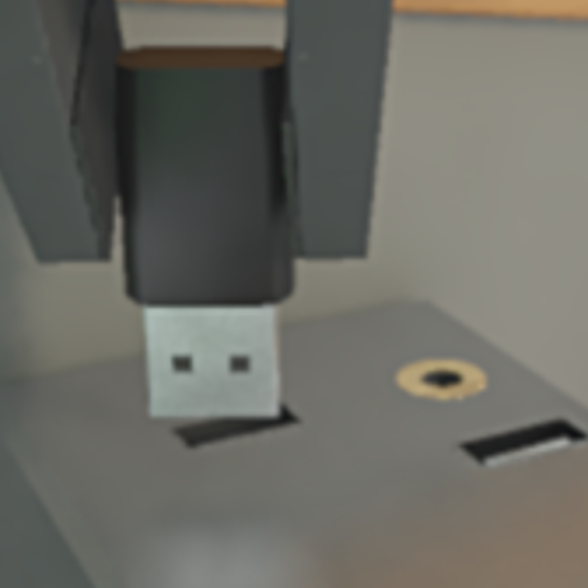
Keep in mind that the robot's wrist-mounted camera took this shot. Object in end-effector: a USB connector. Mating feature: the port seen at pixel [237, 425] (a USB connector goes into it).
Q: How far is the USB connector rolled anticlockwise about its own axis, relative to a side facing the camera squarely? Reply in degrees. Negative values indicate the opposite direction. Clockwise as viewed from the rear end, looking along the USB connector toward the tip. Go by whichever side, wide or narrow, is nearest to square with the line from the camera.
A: -6

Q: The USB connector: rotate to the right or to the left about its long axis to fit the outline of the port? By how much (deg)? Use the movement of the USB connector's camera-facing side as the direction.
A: 27° right

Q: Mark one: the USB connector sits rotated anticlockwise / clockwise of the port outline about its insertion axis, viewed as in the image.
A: clockwise

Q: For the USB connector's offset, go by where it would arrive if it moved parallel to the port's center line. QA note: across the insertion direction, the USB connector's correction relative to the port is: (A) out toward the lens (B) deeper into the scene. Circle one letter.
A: B
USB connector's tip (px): (215,405)
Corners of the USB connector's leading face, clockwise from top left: (155,394), (279,394), (277,417), (149,418)
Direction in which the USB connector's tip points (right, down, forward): [0.00, 0.94, 0.35]
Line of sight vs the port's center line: 63°
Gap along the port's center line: 6.4 mm
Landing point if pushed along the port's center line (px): (217,466)
